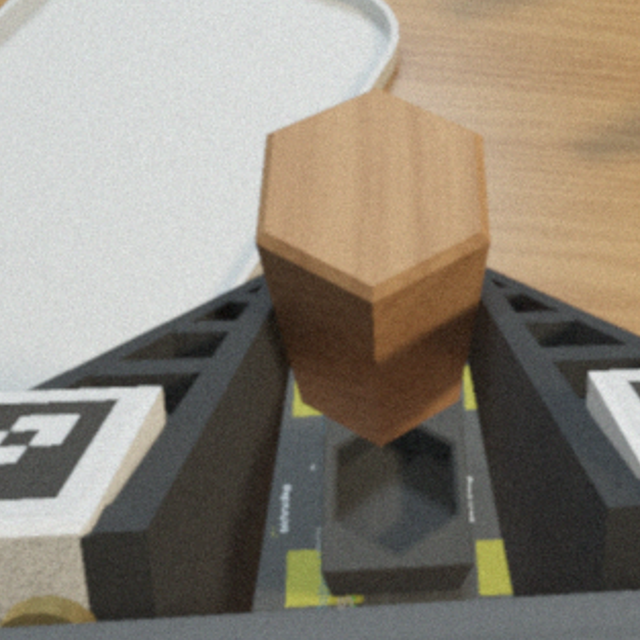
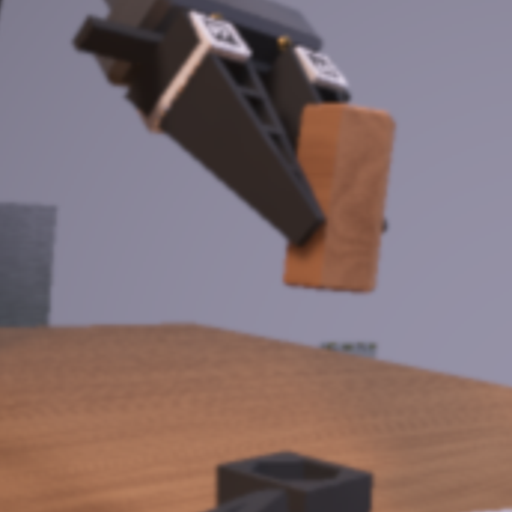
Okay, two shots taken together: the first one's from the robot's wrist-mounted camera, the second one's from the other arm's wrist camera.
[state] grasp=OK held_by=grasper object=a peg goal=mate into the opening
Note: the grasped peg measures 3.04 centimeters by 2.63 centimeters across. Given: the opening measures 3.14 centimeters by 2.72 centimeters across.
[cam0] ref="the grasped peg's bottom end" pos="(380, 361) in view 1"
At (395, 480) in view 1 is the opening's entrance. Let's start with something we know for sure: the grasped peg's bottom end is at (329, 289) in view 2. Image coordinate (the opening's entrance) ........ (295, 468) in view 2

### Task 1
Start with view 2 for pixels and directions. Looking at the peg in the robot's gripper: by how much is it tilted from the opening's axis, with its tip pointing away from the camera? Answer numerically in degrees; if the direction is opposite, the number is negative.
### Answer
0

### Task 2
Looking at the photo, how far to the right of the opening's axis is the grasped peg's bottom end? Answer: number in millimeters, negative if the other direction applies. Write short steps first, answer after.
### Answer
Tip at (329, 289), opening at (295, 468)
Gap along the axis ≈ 56.9 mm
Pushed straight in, it lands at (315, 470)
Its miss has a component of 20.5 px to the right
Scale that way ≈ 3.13 px/mm
Offset = 20.5 / 3.13 = 6.5 mm
So: +6.5

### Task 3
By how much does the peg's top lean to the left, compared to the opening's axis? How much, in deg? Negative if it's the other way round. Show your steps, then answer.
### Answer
Tip at (329, 289)
50 mm back along its center line: (349, 126)
If it were straight, that would be at (348, 126)
The difference has a component of 0.9 px to the right
At about 3.26 px/mm, that's 0.9 / 3.26 = 0.3 mm
Its top leans asin(0.3 / 50) = 0° that way
So: 0
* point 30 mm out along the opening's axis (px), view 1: (397, 441)
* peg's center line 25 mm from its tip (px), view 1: (378, 296)
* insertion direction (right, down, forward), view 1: [-0.06, 0.52, 0.85]
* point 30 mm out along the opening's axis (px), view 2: (301, 374)
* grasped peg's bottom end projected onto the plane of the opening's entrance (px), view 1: (382, 454)
